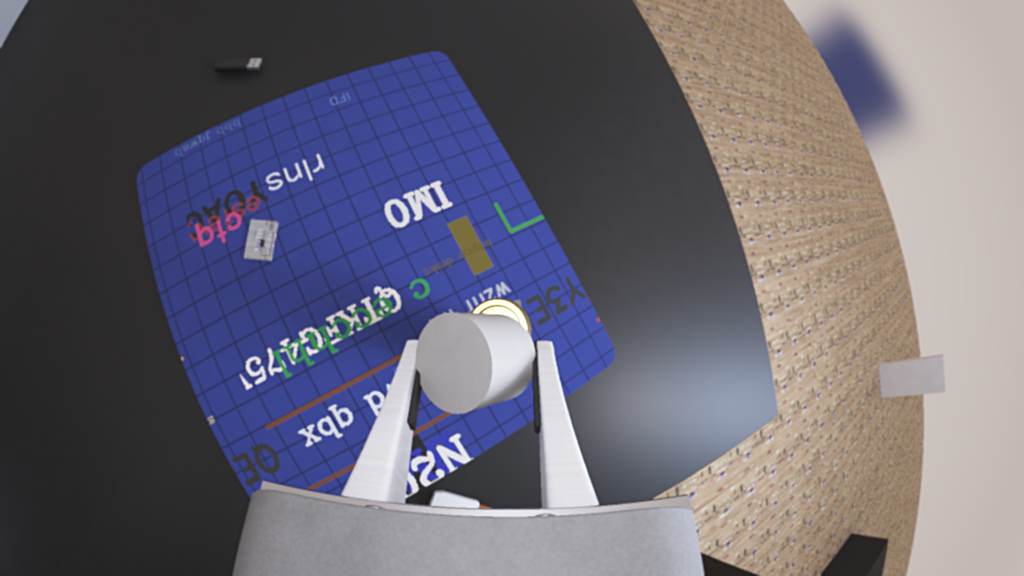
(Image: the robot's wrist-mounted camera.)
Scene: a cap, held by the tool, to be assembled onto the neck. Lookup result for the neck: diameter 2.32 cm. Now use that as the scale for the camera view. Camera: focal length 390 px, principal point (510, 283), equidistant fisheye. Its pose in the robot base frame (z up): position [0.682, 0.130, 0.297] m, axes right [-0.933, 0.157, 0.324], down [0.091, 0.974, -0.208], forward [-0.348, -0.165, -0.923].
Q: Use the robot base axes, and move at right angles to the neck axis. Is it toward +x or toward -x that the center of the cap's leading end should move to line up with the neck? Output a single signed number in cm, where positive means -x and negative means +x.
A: 0.06
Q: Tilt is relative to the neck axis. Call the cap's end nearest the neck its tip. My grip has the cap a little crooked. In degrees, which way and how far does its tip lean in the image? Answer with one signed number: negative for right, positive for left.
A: -33.1°
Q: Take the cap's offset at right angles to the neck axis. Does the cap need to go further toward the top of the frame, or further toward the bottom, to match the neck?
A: Further toward the top
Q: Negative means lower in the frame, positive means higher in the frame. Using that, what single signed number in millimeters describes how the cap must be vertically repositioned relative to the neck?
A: +9.8 mm
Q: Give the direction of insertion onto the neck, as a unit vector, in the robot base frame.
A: [-0.32, -0.03, -0.95]
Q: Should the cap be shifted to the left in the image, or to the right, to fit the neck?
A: It should be shifted to the left.
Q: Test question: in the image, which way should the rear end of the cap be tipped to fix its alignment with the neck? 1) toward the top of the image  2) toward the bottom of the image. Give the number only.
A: 1
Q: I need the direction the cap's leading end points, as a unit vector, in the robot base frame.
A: [-0.79, 0.02, -0.61]
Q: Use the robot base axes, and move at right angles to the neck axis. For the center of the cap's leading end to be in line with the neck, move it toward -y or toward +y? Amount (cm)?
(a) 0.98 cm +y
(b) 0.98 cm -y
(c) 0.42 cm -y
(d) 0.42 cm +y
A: b
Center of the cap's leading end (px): (497, 357)
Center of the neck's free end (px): (496, 329)
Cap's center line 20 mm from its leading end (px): (458, 362)
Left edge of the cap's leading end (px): (464, 354)
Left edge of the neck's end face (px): (468, 328)
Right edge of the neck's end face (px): (525, 329)
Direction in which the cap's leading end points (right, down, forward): [0.54, 0.07, 0.84]
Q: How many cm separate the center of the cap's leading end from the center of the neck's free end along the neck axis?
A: Unclear when looking along the axis: roughly 1.60 to 3.20 cm. A look from the side would help.
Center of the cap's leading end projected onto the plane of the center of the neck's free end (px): (499, 354)
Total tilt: 33.3°
